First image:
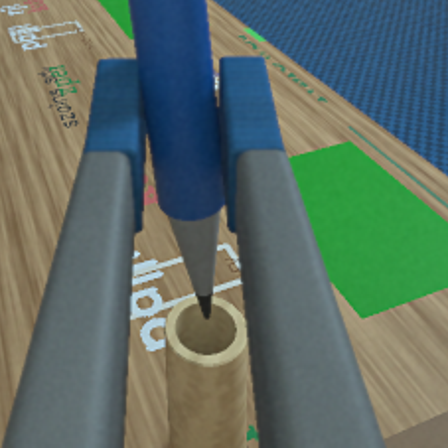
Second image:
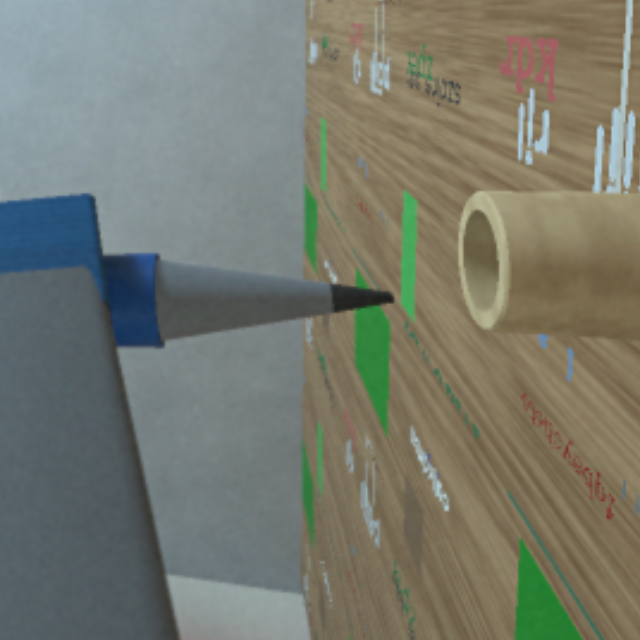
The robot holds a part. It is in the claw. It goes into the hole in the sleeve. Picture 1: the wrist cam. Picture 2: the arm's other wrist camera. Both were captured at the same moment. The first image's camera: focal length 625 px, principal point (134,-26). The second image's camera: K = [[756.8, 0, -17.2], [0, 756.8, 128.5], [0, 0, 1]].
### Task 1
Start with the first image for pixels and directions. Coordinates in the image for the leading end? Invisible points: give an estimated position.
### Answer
(207,316)
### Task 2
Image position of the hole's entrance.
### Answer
(205,327)
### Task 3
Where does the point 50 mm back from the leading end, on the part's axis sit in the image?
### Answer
(182,123)
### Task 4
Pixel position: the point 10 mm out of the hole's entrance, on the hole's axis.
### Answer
(204,295)
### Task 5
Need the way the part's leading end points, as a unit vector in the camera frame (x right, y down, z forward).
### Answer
[0.13, 0.94, 0.31]
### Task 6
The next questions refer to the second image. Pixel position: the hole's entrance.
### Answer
(479,260)
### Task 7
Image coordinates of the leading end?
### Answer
(392,297)
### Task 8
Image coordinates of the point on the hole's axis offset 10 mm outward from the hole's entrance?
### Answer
(403,257)
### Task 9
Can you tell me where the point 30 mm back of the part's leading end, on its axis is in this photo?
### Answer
(175,299)
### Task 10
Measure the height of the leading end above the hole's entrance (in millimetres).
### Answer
13 mm
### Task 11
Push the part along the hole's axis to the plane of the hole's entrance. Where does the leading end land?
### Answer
(499,302)
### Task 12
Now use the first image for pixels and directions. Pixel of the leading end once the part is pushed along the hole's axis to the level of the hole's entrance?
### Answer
(207,360)
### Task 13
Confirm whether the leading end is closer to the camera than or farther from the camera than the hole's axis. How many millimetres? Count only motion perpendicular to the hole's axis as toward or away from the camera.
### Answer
closer, 9 mm
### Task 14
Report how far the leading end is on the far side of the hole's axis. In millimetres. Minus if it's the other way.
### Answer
-9
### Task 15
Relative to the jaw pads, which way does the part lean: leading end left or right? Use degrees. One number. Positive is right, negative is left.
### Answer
4.8
